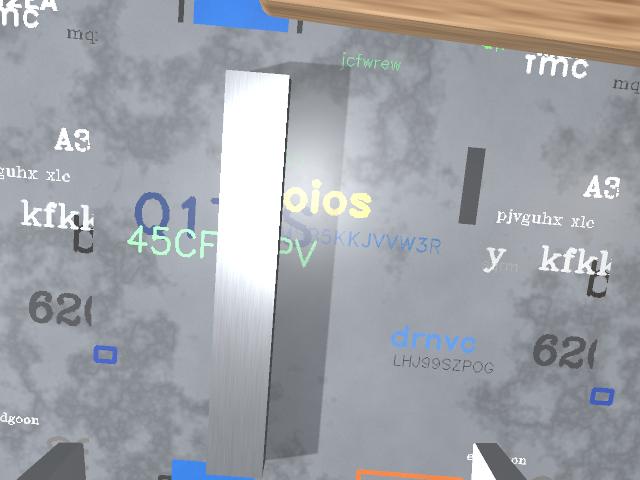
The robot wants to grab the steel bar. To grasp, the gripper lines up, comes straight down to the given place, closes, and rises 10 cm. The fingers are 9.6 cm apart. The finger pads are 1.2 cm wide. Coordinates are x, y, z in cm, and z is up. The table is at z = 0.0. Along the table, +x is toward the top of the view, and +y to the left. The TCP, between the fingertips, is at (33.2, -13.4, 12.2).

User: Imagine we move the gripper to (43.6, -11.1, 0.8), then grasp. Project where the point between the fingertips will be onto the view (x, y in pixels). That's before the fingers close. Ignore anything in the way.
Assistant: (243, 89)

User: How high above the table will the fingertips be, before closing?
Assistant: 0.8 cm

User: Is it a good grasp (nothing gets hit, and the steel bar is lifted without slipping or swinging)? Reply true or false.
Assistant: false
